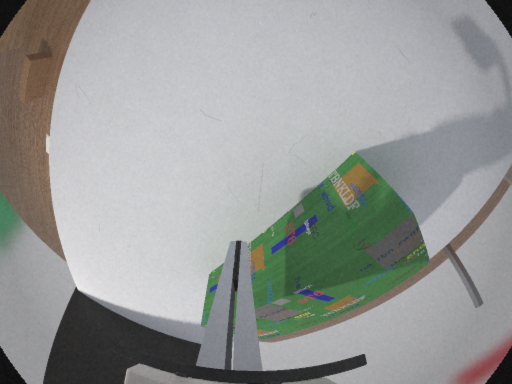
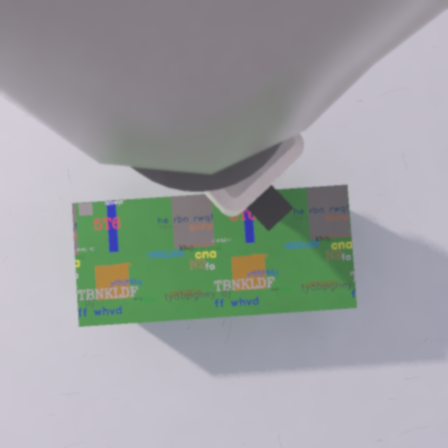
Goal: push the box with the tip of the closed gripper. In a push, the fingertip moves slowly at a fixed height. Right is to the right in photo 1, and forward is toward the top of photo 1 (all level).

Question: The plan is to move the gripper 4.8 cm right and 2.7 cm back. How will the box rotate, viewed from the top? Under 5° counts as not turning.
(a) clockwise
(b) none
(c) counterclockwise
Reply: a
